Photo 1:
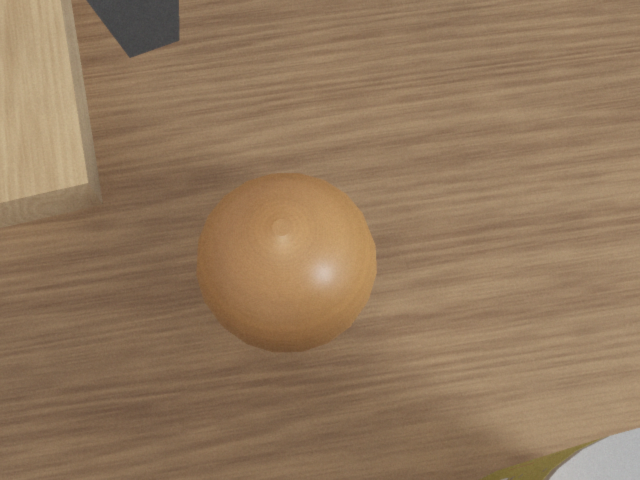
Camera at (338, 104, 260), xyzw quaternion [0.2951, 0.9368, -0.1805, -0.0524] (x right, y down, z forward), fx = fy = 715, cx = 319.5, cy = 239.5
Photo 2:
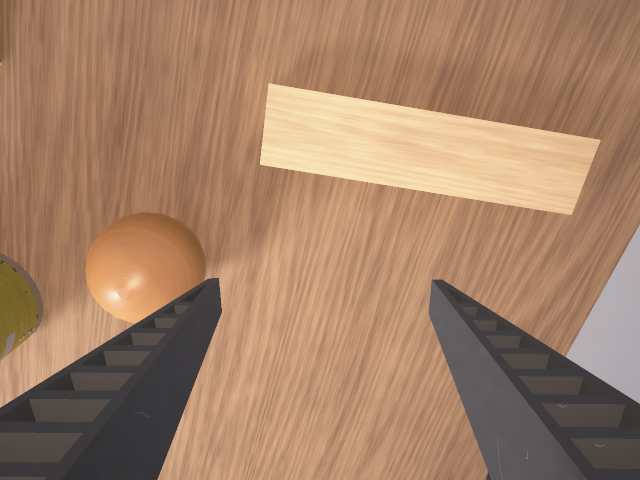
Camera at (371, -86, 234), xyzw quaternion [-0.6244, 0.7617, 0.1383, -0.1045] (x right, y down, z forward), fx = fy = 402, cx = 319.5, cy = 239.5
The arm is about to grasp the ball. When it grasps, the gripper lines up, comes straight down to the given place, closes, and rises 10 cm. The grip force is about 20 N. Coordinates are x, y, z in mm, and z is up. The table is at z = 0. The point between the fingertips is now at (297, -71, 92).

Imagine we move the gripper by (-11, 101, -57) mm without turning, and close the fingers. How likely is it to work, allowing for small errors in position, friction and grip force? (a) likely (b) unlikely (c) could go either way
a
